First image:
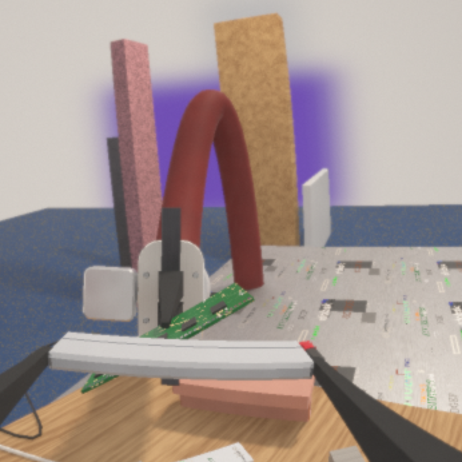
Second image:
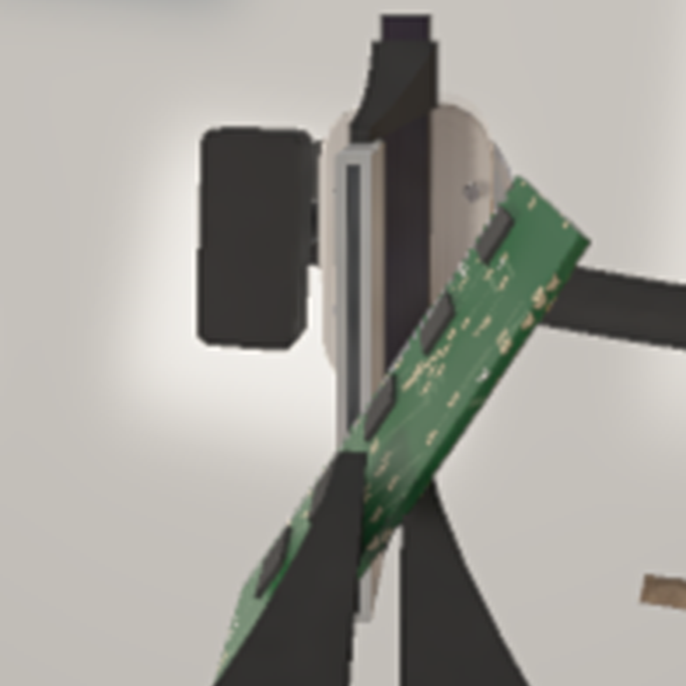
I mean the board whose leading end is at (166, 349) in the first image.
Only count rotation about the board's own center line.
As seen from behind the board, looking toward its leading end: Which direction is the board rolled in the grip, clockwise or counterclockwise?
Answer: clockwise
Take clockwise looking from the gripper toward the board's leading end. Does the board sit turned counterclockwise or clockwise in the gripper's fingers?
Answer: clockwise
